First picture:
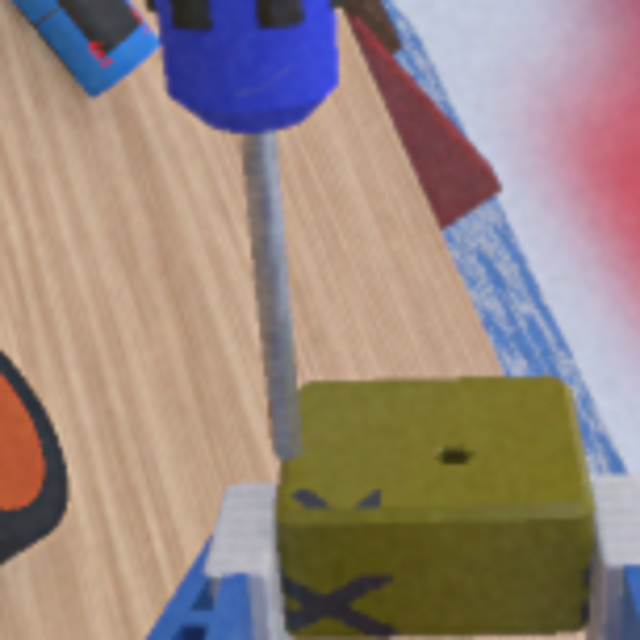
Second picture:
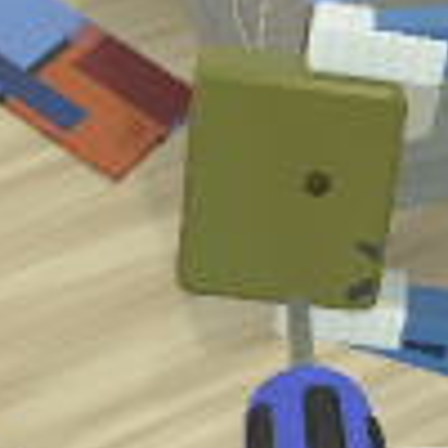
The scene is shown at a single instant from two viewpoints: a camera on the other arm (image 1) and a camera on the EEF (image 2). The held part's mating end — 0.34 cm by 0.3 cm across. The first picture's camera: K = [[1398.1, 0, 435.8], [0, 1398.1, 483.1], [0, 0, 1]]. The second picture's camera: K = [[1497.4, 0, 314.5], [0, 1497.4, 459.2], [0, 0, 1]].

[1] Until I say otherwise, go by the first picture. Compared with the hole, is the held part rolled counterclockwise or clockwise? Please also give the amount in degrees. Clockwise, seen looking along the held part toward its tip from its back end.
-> Can't tell exactly from this view: somewhere between 44° clockwise and 1° clockwise. A closer look or another angle would help.
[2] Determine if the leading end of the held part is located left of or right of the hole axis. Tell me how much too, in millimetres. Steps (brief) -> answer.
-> Tip at x=287, y=453, hole at x=452, y=454
Gap along the axis ≈ 0.2 mm
Pushed straight in, it lands at x=287, y=454
Its miss has a component of 164.8 px left
Scale that way ≈ 9.35 px/mm
Offset = 164.8 / 9.35 = 17.6 mm
=> 17.6 mm left
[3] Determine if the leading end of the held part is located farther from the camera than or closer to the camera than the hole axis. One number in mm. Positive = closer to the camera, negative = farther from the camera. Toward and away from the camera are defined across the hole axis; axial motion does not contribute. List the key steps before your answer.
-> The first picture: tip at x=287, y=453, hole at x=452, y=454
The second picture: tip at x=297, y=302, hole at x=317, y=185
Let g be the gap along the axis, d the offset away from the first picture's camera, and s the offset to the right in the first picture
s ≈ -17.6 mm
In the first picture it looks 0.4 mm out along the axis: 0.86 g + 0.52 d + 0.04 s = 0.4
In the second picture it looks -4.7 mm across the axis (right is positive): -0.99 d + 0.17 s = -4.7
Solving: g = 0.2 mm, d = 1.7 mm
=> -1.7
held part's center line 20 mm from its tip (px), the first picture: x=271, y=282
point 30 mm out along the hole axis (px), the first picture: x=448, y=185
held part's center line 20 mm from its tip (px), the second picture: x=302, y=358
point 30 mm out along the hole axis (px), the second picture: x=325, y=259
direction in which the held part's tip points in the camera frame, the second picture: [-0.05, -0.46, 0.88]
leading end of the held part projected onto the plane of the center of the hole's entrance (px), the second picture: x=297, y=302
